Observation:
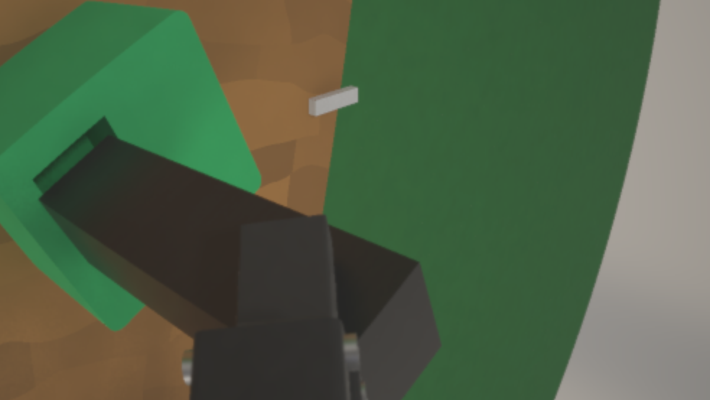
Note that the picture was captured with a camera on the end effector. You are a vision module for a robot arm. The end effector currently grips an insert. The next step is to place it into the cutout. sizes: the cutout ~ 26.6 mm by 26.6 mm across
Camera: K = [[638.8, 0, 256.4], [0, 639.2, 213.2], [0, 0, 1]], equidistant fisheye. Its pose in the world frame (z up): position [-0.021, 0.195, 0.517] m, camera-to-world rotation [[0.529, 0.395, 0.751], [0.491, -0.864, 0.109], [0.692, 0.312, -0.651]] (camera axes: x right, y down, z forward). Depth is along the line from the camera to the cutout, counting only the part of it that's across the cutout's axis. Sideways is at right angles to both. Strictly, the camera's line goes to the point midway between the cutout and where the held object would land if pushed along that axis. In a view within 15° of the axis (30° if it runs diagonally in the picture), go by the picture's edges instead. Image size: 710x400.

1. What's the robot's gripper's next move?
Tilt the insert's back end 2° farther from the camera, pivoting on its tip. Move the insert 0.0036 m up in the image and 0.0032 m closer to the camera. Then slide it straight in.

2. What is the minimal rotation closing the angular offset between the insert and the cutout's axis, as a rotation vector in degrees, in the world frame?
[0, 2, 0]

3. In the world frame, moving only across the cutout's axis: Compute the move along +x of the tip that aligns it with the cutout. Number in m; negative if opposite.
-0.0033

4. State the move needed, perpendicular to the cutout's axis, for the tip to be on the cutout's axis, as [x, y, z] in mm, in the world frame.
[-3.3, 3.6, 0.0]

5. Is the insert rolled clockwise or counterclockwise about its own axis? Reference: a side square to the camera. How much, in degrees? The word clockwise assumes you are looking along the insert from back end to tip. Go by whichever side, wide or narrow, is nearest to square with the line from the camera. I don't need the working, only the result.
clockwise, 20°

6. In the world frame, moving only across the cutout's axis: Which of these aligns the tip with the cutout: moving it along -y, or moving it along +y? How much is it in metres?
+y, 0.0036 m
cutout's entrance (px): [92, 181]
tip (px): [97, 200]
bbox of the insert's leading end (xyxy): [37, 134, 151, 262]
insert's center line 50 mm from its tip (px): [208, 263]
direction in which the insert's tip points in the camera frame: [-0.67, -0.30, 0.68]
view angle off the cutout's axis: 35°
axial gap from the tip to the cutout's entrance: 0.0022 m
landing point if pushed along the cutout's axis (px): [93, 197]
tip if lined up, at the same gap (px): [96, 184]
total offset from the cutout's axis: 0.0049 m
